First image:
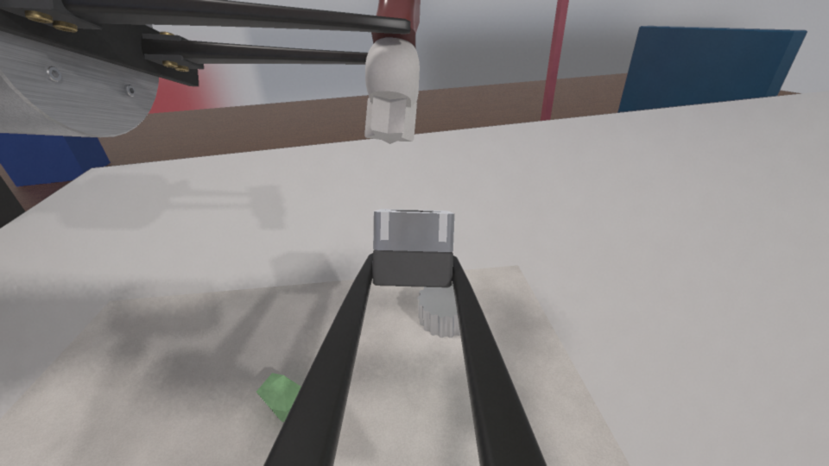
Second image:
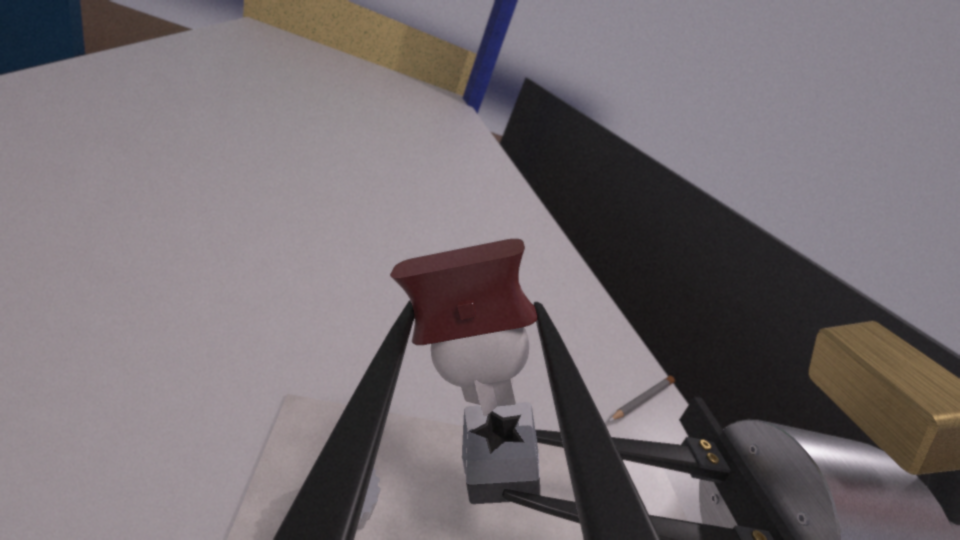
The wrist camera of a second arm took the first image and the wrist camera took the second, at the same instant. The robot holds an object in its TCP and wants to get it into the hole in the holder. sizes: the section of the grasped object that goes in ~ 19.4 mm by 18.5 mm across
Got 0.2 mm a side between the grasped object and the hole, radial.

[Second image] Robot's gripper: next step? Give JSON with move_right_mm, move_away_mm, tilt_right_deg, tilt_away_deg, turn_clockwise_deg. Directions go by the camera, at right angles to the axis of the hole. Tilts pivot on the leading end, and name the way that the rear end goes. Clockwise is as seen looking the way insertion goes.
{"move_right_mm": 1.0, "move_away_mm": 10.7, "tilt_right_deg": 6, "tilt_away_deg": -4, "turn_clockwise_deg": 0}
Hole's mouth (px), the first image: (414, 211)
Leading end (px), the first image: (388, 137)
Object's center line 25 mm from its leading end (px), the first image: (394, 73)
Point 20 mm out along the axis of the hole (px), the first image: (415, 159)
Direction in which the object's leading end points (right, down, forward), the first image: [-0.08, 1.00, -0.02]
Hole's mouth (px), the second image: (498, 429)
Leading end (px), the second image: (492, 397)
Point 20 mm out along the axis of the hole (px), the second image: (494, 393)
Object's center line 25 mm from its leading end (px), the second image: (478, 339)
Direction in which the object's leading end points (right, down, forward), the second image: [0.21, 0.90, 0.38]
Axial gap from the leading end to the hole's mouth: 28.0 mm
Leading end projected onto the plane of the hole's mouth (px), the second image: (498, 451)
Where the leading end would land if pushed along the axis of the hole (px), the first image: (387, 210)
